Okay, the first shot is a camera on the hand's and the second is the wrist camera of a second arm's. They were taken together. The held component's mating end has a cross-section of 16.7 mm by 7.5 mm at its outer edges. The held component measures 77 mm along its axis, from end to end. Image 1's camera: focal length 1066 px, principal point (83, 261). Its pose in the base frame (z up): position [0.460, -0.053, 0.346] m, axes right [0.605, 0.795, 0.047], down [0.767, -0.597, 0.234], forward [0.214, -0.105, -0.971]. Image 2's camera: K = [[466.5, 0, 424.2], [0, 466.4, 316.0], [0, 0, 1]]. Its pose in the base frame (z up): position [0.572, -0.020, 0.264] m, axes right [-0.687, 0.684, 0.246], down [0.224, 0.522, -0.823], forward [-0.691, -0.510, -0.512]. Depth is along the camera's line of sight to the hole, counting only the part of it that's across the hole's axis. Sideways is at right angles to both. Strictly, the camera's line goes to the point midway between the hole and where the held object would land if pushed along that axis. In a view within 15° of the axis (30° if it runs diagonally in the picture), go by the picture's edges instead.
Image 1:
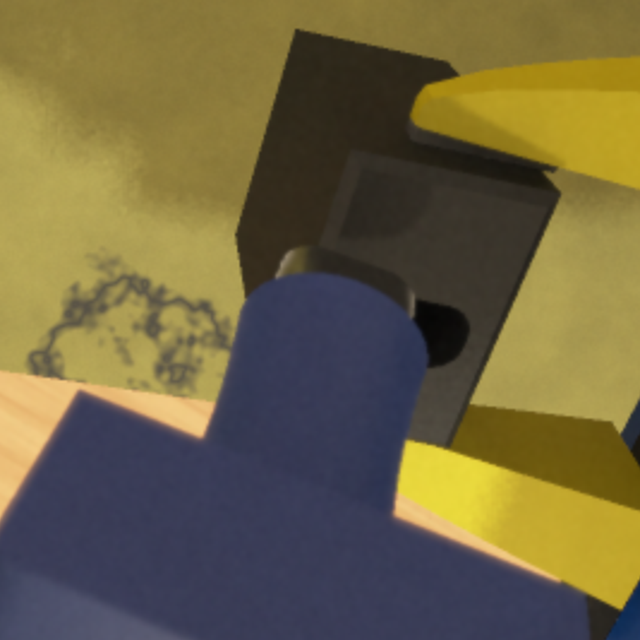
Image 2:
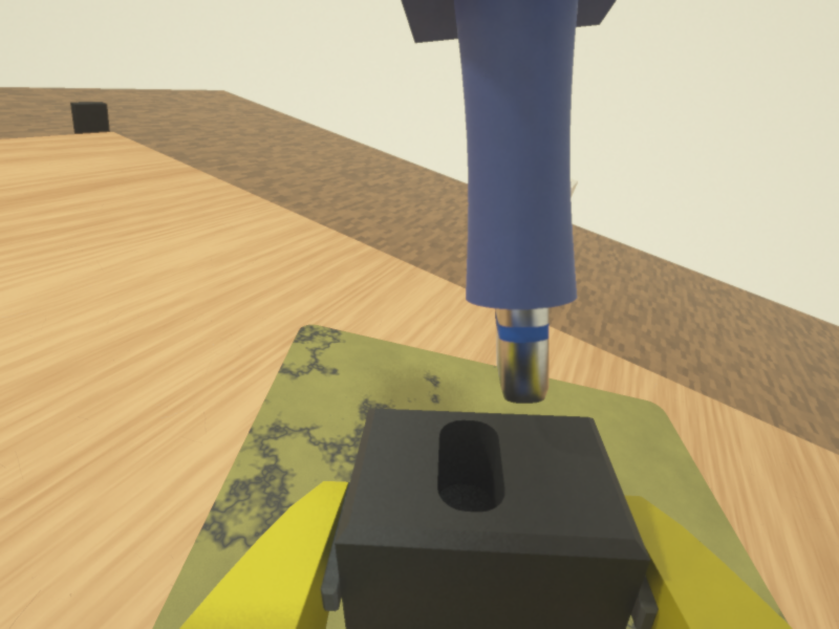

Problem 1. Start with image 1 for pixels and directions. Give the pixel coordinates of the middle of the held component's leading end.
(347, 280)
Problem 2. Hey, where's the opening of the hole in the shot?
(397, 329)
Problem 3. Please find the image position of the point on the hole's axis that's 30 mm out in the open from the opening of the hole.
(453, 468)
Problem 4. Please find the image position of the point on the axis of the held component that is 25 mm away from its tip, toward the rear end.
(317, 390)
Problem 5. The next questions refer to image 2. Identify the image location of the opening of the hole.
(469, 460)
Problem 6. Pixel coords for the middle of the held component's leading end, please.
(521, 386)
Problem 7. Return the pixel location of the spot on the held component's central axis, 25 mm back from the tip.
(518, 235)
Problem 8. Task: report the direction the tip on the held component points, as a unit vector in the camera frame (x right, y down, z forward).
[0.06, 0.98, 0.21]
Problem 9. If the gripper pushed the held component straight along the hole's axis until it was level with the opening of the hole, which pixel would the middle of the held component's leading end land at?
(517, 417)
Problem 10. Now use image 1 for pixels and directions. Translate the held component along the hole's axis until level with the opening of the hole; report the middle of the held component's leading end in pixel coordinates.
(339, 257)
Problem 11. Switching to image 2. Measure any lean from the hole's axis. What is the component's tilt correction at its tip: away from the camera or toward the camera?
The tip needs 15° away from the camera.
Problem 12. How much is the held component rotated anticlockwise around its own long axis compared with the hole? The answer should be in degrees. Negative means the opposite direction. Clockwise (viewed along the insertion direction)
-2
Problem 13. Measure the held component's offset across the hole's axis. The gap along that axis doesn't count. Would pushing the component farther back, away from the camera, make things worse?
Yes
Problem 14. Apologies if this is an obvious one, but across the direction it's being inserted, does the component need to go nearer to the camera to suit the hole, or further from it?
nearer
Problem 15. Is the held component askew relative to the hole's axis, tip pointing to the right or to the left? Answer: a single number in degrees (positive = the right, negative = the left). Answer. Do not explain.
7
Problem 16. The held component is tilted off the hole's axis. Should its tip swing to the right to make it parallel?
No
